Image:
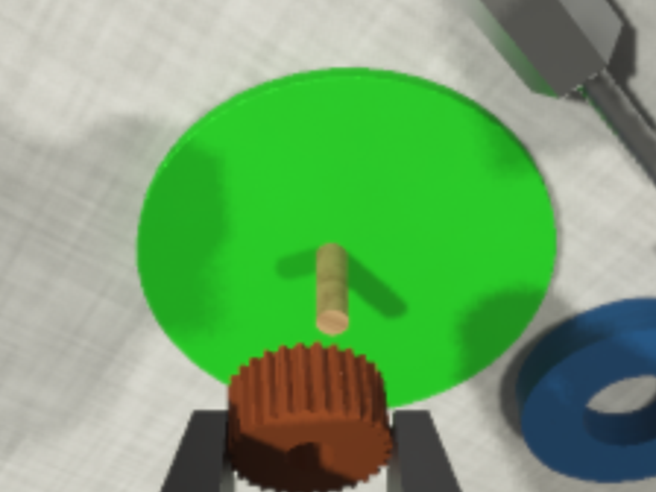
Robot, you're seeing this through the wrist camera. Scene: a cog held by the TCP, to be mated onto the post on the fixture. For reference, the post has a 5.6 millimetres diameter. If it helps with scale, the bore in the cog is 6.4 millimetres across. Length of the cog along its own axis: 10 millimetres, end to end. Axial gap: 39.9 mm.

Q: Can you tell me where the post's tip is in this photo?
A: (332, 322)
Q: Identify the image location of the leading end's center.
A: (305, 391)
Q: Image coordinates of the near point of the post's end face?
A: (332, 310)
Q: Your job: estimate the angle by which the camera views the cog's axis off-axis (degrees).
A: 54
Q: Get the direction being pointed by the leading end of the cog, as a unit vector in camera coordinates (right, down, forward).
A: [-0.06, -0.85, 0.53]
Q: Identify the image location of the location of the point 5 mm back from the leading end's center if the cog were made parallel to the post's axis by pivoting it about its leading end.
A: (305, 420)
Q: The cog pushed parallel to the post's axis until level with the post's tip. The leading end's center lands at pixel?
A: (307, 207)
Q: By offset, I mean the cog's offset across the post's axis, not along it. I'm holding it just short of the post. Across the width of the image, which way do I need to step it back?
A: To the right.
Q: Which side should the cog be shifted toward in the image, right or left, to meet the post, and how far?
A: Right, 4.0 mm
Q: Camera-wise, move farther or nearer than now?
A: Farther
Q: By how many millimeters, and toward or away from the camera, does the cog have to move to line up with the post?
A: 23.8 mm away from the camera.
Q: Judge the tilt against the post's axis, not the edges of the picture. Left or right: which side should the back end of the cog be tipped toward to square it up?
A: Left
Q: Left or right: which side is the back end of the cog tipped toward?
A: Right
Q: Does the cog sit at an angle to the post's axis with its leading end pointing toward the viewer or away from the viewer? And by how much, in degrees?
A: 8 degrees toward
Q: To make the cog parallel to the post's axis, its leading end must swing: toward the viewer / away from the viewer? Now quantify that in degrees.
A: 8 degrees away
